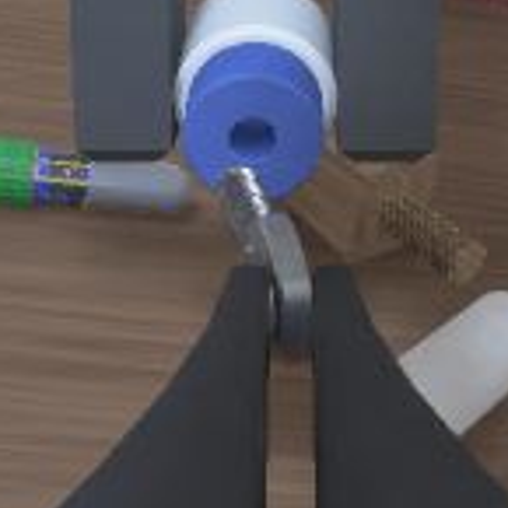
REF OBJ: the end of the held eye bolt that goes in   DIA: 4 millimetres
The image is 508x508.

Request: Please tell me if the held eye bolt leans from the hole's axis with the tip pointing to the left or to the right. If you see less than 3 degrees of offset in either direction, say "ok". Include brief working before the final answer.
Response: Tip at x=237, y=182
20 mm back along its center line: x=297, y=338
If it were straight, that would be at x=227, y=310
The difference has a component of 72.6 px to the right
At about 13.22 px/mm, that's 72.6 / 13.22 = 5.5 mm
Its tail end leans asin(5.5 / 20) = 16° that way, so its tip points to the left
So: left
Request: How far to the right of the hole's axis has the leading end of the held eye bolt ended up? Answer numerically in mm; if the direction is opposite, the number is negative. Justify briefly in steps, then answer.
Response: Tip at x=237, y=182, hole at x=252, y=140
Gap along the axis ≈ 8.9 mm
Pushed straight in, it lands at x=241, y=137
Its miss has a component of 11.5 px to the left
Scale that way ≈ 10.43 px/mm
Offset = 11.5 / 10.43 = 1.1 mm
So: -1.1
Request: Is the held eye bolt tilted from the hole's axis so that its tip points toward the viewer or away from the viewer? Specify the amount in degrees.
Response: toward, 9 degrees
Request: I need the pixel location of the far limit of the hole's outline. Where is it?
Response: x=251, y=161
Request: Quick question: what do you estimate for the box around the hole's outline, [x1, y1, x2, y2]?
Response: [229, 119, 275, 161]
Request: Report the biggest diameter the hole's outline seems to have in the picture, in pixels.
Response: 47 px
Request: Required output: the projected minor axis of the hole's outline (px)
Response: 42 px
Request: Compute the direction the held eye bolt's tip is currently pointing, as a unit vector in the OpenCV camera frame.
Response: [-0.26, -0.55, 0.80]
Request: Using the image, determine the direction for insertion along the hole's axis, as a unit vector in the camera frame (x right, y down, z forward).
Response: [0.00, -0.42, 0.91]
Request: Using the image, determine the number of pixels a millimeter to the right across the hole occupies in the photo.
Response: 10.4
